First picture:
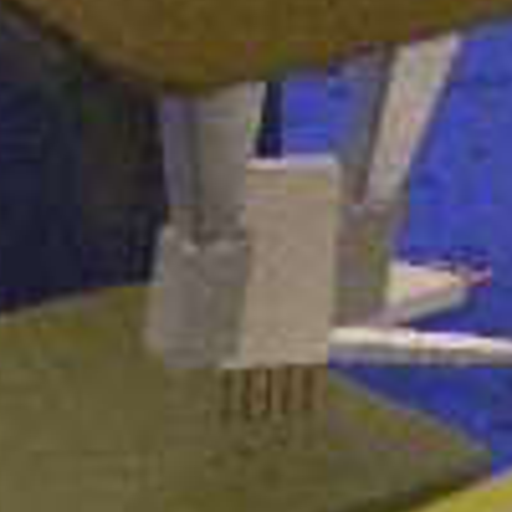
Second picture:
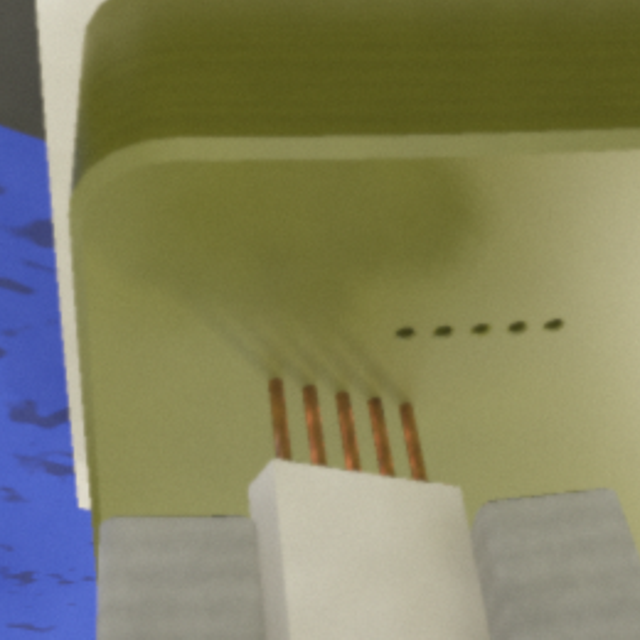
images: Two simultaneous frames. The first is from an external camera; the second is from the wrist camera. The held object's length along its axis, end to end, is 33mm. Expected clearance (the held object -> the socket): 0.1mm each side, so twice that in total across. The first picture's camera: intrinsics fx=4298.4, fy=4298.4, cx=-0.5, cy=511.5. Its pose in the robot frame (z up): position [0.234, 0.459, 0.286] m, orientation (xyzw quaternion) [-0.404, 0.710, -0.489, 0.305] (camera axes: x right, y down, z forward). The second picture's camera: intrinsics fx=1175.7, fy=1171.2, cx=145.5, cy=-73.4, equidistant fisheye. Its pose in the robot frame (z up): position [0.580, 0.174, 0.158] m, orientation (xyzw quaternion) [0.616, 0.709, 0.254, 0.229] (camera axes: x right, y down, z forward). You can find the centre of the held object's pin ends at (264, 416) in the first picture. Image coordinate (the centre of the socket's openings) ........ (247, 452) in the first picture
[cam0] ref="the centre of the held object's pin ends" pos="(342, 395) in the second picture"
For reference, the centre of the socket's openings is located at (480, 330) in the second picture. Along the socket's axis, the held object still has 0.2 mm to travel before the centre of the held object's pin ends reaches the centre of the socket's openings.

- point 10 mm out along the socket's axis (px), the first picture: (251, 374)
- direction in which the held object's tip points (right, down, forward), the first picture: [-0.04, 0.88, 0.46]
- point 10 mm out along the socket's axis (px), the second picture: (508, 459)
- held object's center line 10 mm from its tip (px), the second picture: (361, 518)
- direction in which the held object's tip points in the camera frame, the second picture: [-0.01, -0.51, 0.86]
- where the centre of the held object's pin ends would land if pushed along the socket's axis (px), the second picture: (341, 392)
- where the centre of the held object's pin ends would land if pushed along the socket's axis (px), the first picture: (264, 418)
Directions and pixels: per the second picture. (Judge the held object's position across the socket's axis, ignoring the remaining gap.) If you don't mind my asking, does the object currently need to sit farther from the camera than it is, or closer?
closer
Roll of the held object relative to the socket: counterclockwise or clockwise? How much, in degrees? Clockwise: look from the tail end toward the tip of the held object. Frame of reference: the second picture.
21 deg clockwise
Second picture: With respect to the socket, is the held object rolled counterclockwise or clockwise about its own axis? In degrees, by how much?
21 deg clockwise
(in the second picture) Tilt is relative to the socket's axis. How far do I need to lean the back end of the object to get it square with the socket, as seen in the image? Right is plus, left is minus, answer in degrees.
-2°
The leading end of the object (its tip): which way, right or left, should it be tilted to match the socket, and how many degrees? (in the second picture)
Right, 2°
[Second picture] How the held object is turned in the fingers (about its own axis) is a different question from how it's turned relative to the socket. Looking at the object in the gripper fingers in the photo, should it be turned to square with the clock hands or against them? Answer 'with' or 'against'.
against
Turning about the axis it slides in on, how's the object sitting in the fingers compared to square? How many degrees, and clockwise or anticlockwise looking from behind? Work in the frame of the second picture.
21 degrees clockwise
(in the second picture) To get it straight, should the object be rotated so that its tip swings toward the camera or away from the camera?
Toward the camera
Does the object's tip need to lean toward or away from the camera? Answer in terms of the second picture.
It needs to lean toward the camera.
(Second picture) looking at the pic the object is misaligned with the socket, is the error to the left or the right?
to the left
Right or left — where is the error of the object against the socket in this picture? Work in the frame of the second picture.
Left
